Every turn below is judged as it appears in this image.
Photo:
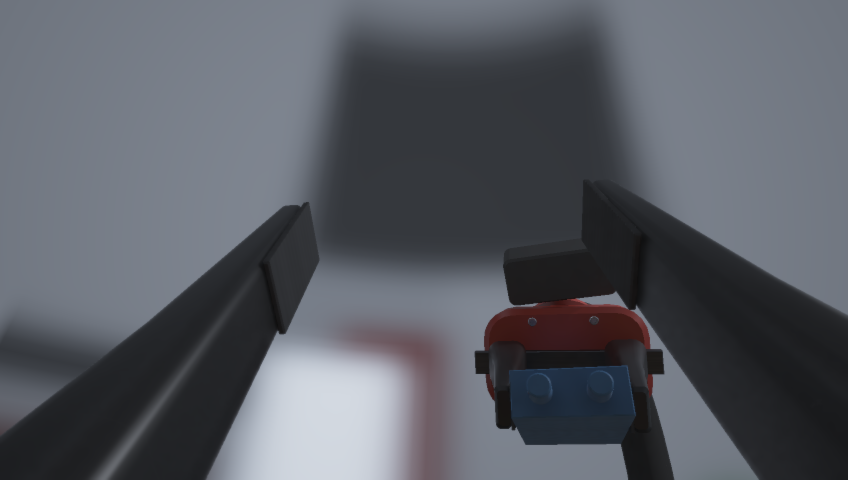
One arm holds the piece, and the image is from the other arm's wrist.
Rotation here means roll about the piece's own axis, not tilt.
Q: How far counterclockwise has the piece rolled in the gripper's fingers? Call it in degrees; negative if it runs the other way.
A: 2.5
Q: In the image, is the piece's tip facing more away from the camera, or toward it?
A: toward
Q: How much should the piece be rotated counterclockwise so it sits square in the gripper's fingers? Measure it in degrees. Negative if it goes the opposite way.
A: -2.5
